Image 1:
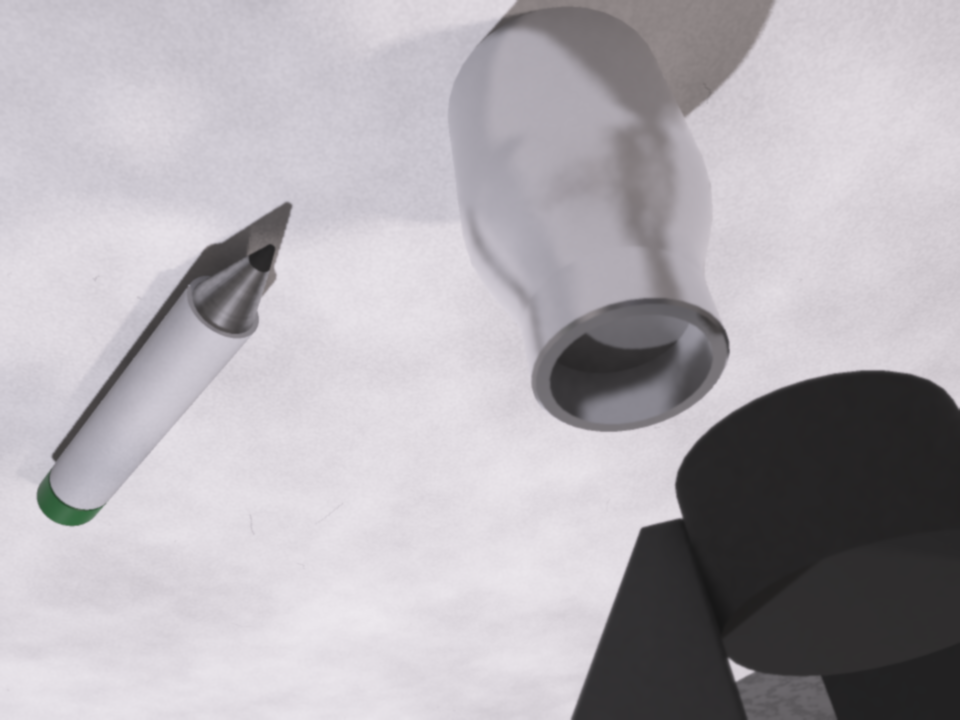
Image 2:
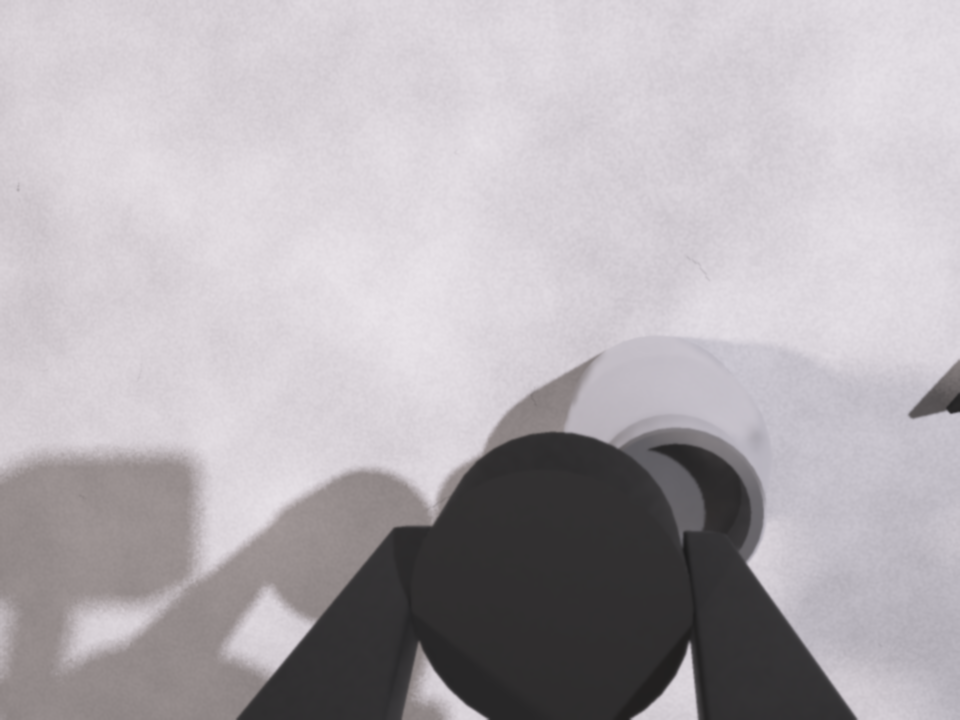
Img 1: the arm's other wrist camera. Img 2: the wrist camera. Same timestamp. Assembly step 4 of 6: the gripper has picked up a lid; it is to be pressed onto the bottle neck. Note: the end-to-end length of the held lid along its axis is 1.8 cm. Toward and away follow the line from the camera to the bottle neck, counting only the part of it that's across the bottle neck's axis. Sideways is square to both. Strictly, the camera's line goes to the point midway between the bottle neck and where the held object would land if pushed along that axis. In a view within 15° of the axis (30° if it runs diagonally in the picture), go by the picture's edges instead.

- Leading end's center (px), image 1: (811, 460)
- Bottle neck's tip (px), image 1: (630, 373)
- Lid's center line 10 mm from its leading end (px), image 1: (848, 541)
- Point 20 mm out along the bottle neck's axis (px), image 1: (670, 511)
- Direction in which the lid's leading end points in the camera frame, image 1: [-0.09, -0.73, 0.67]
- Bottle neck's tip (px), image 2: (677, 512)
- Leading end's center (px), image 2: (558, 546)
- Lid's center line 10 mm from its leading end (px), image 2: (552, 578)
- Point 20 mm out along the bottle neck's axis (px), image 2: (690, 566)
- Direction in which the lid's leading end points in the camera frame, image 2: [0.17, -0.14, 0.98]
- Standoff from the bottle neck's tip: 1.73 cm
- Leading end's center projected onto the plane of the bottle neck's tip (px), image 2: (565, 503)
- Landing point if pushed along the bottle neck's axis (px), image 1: (760, 344)
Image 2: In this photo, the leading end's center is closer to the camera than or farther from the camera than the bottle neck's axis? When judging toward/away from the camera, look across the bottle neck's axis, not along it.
Closer
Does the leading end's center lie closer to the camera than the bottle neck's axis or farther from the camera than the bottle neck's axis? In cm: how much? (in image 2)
0.14 cm closer
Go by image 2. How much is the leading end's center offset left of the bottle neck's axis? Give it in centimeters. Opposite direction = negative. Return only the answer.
1.60
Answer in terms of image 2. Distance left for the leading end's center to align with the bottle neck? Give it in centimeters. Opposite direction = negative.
-1.60
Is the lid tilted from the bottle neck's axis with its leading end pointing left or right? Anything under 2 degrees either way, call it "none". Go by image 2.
none
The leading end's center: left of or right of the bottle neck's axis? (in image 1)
Right
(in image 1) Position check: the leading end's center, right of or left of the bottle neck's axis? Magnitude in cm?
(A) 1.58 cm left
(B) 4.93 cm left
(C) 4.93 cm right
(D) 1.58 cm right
D
